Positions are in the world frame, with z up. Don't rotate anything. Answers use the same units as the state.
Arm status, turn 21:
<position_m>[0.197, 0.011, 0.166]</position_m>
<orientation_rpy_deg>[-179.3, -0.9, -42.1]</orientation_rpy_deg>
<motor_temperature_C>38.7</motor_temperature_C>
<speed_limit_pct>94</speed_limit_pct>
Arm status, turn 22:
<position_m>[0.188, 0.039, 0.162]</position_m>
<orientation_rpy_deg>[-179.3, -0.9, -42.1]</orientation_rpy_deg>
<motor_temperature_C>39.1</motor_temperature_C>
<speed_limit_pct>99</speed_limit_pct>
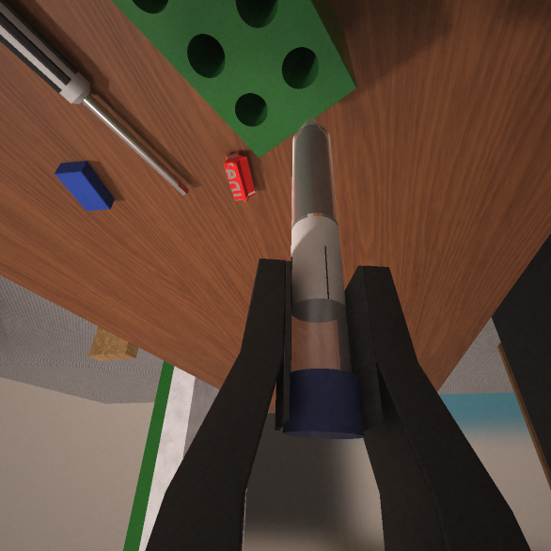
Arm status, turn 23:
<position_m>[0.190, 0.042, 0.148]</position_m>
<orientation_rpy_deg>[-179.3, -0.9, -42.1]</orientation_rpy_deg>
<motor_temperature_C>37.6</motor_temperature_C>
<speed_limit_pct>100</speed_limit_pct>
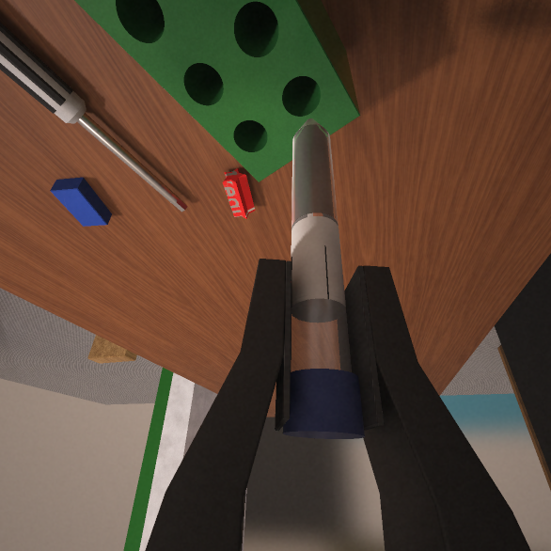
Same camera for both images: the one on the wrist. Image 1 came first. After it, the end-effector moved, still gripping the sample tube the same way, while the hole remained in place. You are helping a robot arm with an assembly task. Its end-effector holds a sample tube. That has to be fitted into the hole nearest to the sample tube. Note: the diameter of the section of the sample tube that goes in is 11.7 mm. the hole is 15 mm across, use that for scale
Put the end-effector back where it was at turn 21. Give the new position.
[0.197, 0.011, 0.166]
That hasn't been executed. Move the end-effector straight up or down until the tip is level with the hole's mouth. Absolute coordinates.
[0.190, 0.042, 0.122]
